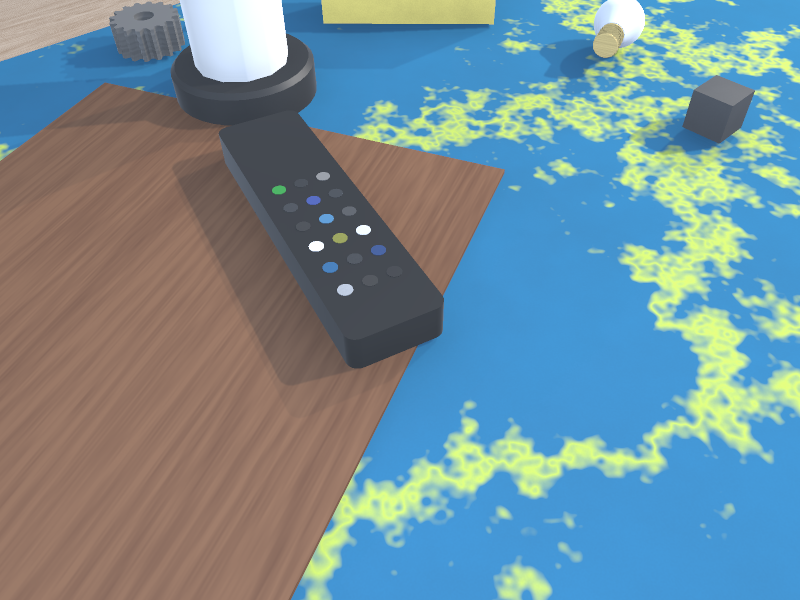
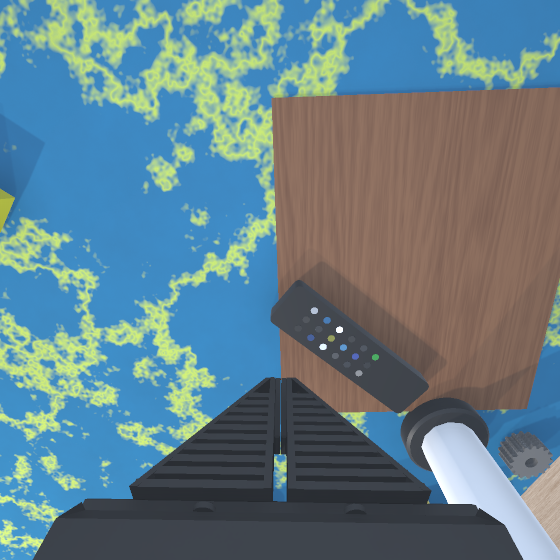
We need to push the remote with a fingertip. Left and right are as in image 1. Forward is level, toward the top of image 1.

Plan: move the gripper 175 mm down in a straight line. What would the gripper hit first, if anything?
Nothing
